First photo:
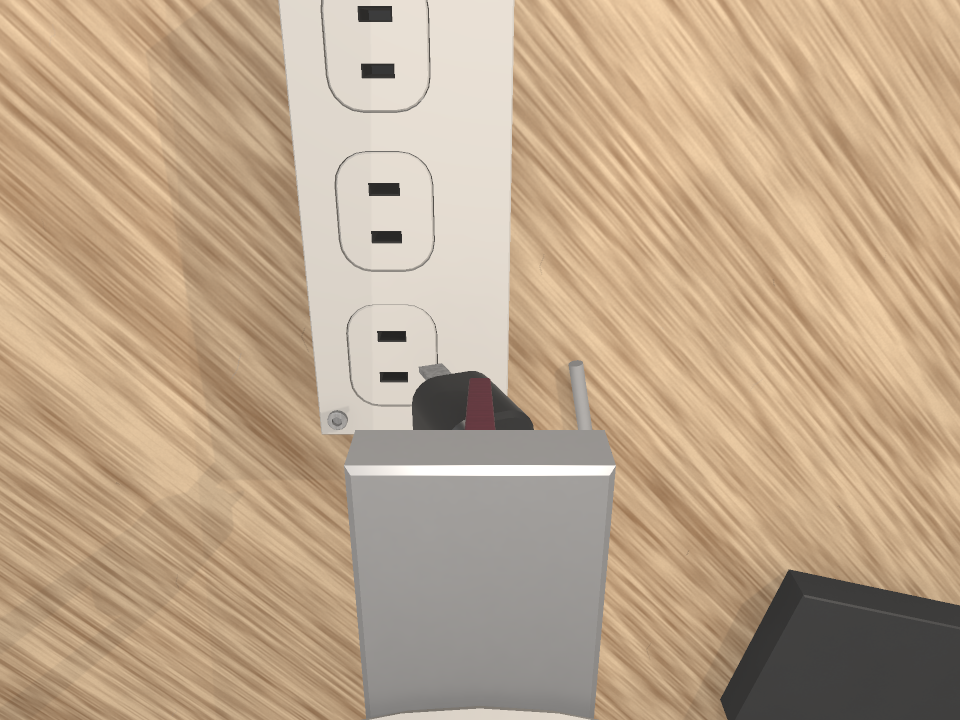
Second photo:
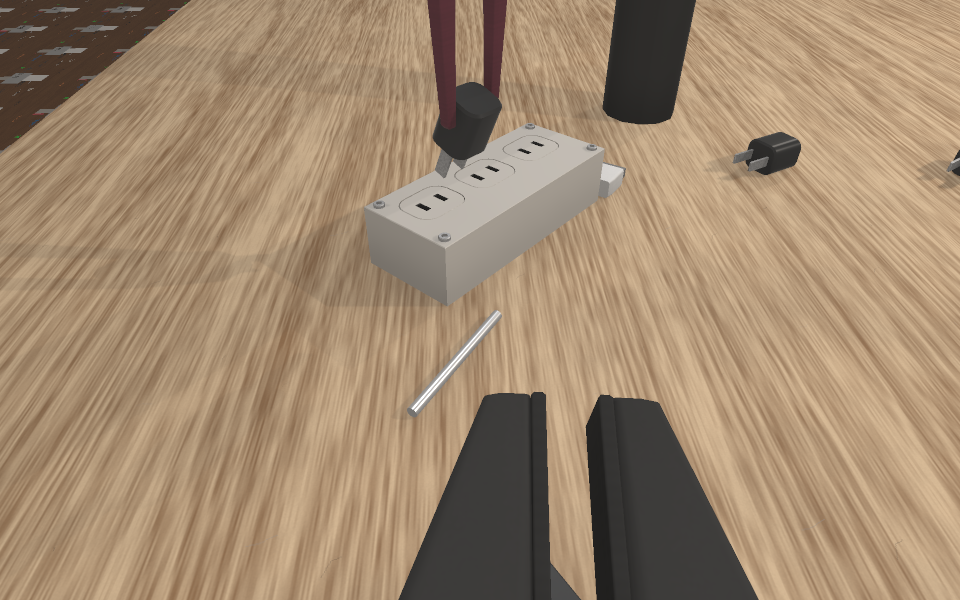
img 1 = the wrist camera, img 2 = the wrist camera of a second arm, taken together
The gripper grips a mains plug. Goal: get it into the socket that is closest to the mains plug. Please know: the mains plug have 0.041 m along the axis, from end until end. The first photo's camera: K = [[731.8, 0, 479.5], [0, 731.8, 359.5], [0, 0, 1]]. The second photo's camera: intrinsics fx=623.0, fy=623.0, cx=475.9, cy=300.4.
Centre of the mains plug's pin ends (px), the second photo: (449, 169)
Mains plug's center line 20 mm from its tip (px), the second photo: (461, 137)
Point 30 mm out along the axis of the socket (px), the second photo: (429, 147)
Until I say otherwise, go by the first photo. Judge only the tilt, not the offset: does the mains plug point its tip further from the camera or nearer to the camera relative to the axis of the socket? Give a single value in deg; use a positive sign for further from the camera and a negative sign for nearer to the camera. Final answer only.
+7
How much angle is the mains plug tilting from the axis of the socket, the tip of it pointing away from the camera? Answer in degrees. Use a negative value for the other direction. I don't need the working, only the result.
+7
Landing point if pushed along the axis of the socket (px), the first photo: (435, 355)
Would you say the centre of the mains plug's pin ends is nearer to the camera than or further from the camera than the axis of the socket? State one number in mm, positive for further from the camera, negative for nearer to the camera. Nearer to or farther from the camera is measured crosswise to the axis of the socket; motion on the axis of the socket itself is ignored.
-3.1
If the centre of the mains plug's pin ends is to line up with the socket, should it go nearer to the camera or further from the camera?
Further
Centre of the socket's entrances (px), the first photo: (392, 357)
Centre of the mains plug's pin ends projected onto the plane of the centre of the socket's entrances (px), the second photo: (450, 210)
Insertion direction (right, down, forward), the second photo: [0.00, 0.77, 0.63]
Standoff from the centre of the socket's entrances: 22.2 mm
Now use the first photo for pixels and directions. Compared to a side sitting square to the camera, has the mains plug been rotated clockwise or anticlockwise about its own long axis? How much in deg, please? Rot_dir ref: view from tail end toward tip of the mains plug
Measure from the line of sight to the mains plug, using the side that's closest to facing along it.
34 deg clockwise
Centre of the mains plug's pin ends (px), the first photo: (430, 389)
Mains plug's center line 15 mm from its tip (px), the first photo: (450, 413)
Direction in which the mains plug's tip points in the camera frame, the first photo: [-0.37, -0.35, 0.86]
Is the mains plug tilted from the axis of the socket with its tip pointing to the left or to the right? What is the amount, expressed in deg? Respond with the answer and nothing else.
21 deg left
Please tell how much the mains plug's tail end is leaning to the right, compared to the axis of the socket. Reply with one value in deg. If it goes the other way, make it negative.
+21
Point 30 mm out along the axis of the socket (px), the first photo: (379, 404)
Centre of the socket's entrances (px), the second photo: (432, 202)
